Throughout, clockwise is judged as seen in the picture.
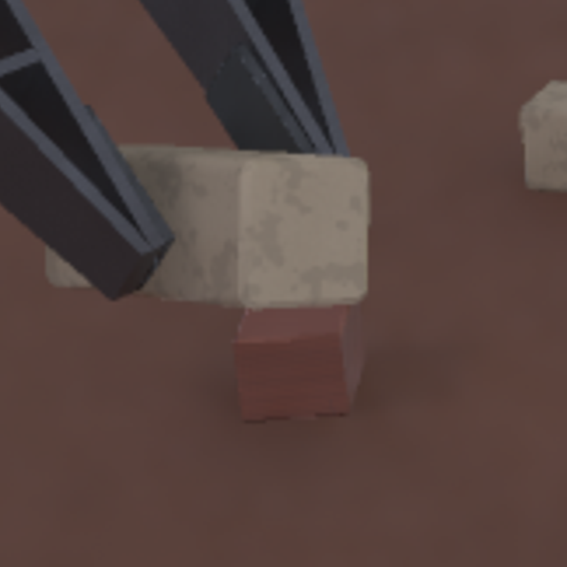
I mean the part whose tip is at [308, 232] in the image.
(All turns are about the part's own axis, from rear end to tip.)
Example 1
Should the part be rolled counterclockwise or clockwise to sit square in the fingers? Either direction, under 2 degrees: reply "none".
Counterclockwise
